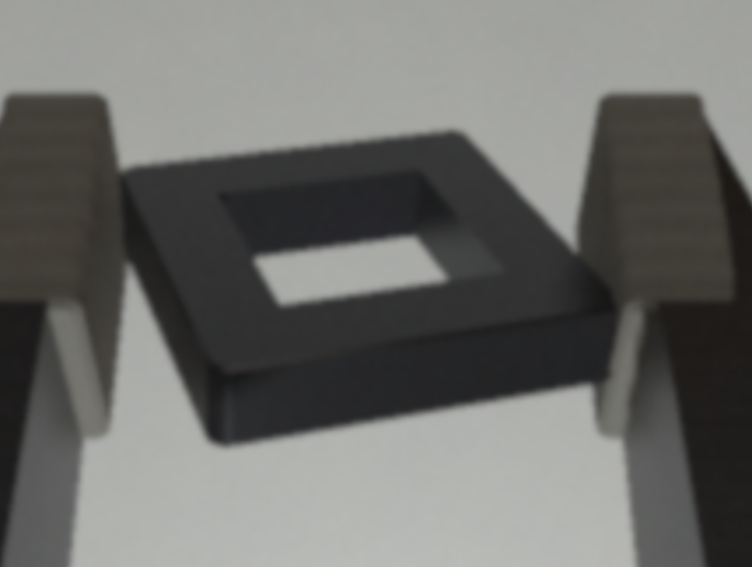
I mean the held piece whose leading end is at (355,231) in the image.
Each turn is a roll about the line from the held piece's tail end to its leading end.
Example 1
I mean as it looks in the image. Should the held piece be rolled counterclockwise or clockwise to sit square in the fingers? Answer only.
Clockwise
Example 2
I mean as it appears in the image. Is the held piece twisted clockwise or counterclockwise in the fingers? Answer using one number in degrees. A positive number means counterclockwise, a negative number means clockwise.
+19
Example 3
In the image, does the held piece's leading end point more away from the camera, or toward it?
Toward
